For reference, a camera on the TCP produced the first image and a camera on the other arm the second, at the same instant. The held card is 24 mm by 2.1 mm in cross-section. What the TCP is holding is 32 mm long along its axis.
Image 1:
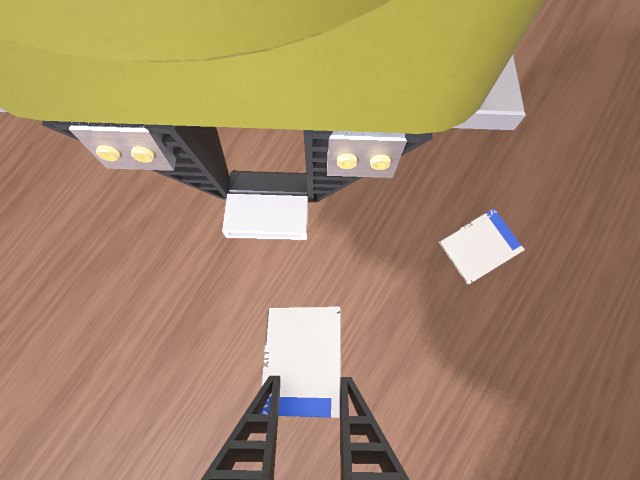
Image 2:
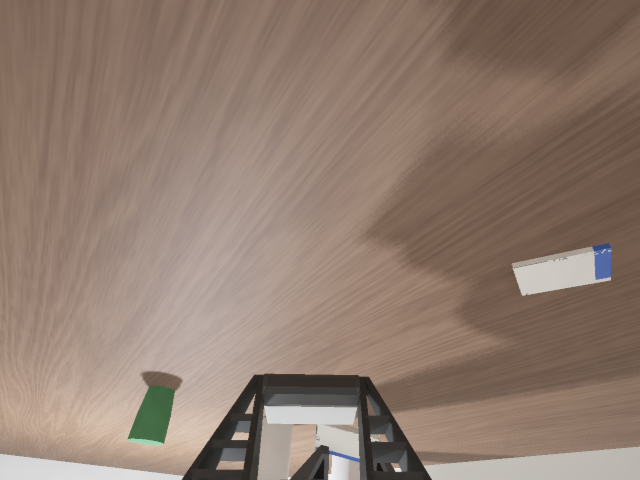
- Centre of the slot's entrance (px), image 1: [265, 235]
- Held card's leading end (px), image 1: [304, 307]
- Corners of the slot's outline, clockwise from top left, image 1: [227, 232], [302, 234], [302, 237], [229, 235]
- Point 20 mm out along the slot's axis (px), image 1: [260, 293]
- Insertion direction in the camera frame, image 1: [0.02, -0.93, 0.38]
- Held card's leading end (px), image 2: [347, 428]
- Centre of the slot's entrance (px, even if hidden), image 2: [310, 414]
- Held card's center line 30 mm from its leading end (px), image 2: [342, 453]
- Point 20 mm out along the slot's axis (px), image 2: [310, 436]
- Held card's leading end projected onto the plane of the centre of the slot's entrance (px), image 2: [352, 403]
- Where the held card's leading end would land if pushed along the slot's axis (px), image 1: [306, 240]
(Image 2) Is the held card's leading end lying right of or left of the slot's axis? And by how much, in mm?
Right, 13 mm
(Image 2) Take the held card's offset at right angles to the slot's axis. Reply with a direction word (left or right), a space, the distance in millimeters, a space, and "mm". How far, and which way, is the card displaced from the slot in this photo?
right 13 mm
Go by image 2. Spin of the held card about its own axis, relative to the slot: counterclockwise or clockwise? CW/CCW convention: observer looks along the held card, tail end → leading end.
Counterclockwise
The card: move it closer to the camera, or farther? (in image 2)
Closer
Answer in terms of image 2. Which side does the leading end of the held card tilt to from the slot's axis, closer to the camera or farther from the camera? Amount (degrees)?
0°
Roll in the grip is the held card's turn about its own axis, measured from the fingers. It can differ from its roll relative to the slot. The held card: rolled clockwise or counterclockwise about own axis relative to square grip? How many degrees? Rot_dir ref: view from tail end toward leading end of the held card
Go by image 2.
Counterclockwise, 14°
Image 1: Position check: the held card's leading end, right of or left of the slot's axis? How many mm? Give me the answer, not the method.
Right, 14 mm
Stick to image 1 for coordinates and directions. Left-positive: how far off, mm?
-14 mm
